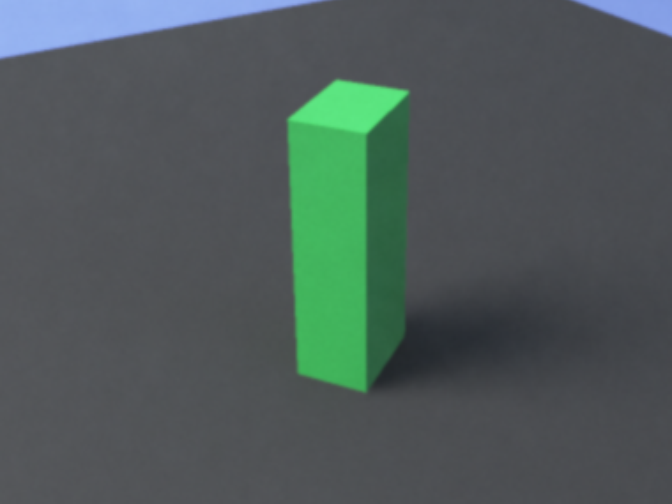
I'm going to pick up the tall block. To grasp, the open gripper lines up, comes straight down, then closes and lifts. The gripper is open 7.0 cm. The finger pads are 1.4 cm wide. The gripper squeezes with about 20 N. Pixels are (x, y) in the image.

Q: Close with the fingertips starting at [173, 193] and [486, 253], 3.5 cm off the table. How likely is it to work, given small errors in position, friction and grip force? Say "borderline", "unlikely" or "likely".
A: likely
